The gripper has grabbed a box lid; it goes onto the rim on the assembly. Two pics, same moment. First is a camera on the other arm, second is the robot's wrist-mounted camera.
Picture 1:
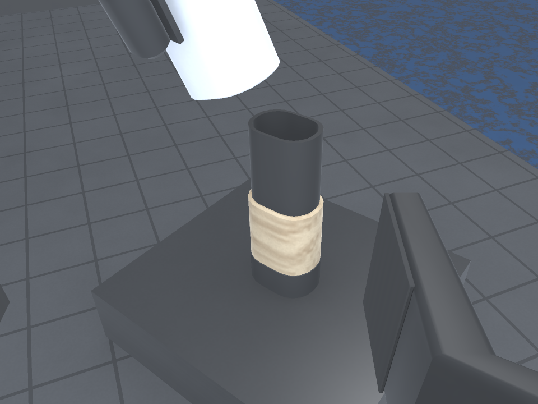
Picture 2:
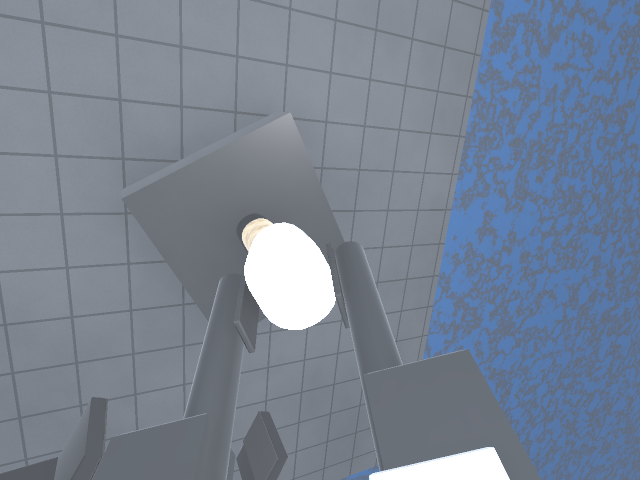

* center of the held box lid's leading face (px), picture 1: [234, 79]
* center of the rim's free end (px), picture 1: [285, 125]
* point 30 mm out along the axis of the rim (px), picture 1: [285, 7]
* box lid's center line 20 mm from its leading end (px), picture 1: [199, 5]
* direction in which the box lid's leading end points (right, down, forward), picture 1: [0.39, 0.77, 0.51]
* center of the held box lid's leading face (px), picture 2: [285, 259]
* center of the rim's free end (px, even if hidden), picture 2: [297, 273]
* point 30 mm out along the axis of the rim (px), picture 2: [333, 307]
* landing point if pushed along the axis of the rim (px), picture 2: [275, 250]
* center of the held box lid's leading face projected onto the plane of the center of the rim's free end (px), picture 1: [237, 116]

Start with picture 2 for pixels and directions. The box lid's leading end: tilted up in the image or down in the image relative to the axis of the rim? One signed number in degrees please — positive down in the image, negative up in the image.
12

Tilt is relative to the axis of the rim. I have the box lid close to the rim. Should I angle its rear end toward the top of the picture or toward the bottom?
Bottom

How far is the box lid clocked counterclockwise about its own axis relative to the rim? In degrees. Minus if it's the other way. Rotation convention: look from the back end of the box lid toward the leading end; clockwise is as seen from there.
1

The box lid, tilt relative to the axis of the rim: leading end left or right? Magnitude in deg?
right, 18°

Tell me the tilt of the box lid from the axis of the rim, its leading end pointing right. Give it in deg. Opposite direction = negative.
18

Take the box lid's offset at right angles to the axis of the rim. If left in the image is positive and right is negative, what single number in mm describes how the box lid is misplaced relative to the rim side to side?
+8.9 mm

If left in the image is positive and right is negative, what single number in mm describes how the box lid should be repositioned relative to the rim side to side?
-8.9 mm

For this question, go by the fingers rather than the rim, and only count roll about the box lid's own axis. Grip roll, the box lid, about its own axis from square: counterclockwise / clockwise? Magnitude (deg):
counterclockwise, 13°

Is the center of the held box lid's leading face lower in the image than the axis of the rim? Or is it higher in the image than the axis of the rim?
higher

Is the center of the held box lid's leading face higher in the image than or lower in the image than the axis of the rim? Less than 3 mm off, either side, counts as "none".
higher
